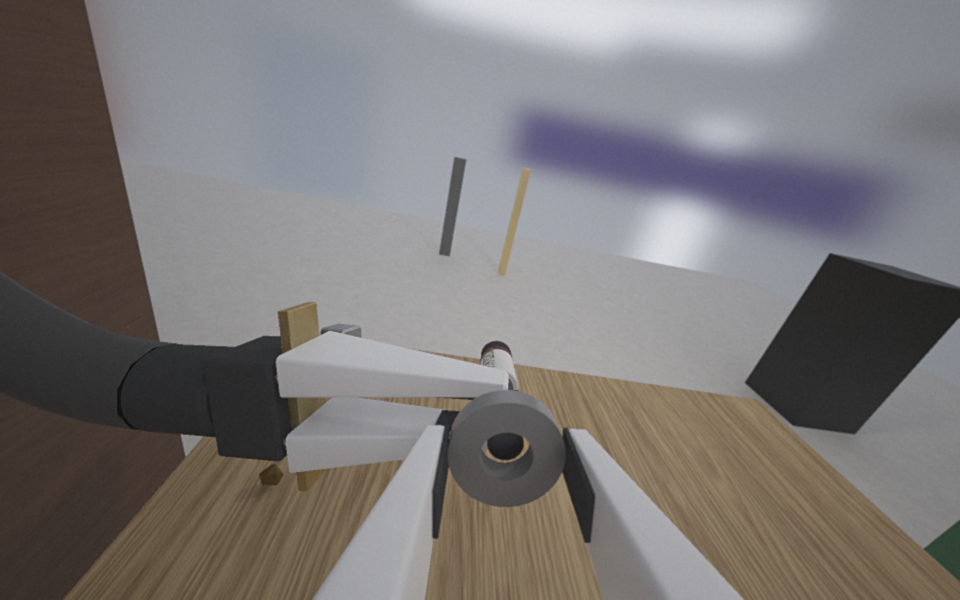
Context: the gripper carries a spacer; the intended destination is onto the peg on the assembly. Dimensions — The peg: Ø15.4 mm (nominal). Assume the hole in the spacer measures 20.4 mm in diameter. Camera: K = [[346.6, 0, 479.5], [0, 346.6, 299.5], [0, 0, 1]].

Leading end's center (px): [504, 440]
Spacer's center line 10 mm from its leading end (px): [506, 456]
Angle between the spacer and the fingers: 1°
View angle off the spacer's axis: 34°
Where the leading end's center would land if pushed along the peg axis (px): [504, 436]
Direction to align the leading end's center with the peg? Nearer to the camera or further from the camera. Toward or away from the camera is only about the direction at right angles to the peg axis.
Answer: Further
